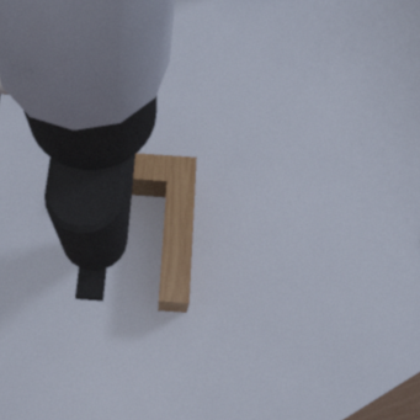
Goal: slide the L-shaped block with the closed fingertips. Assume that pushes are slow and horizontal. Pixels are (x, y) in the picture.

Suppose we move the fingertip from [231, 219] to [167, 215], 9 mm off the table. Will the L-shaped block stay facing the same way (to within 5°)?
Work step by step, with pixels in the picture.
In the picture, it goes mostly left.
The center of mass is at [160, 212].
The push's line passes through the center of mass.
Pushing left, through the center of mass, slides it with almost no turn.
Answer: Yes.
